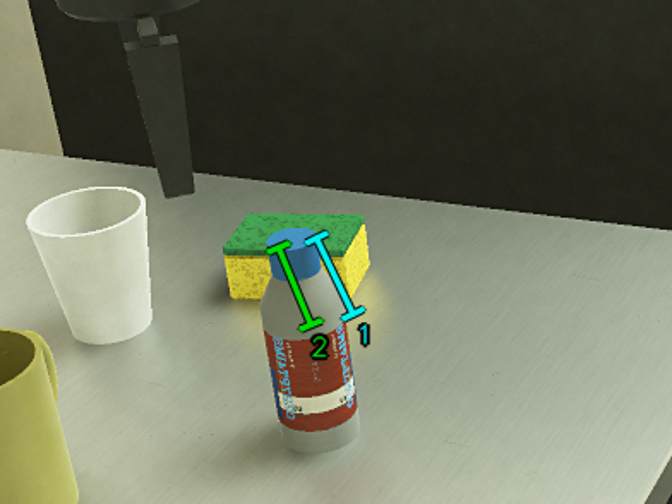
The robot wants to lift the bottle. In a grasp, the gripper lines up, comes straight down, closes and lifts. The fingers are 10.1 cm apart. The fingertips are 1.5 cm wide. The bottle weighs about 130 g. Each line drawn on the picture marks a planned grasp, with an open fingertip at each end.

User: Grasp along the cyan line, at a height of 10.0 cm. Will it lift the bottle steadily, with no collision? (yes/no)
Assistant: no
